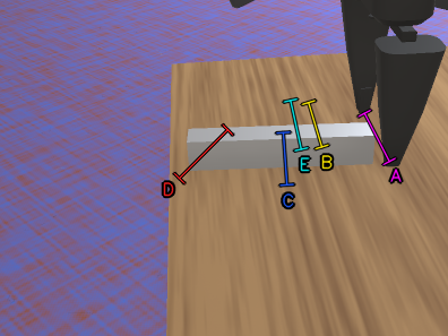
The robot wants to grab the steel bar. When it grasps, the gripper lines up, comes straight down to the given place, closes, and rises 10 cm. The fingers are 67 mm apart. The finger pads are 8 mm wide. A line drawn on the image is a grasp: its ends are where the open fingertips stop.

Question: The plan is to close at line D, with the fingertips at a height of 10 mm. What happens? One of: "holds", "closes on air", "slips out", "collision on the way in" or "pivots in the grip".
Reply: pivots in the grip
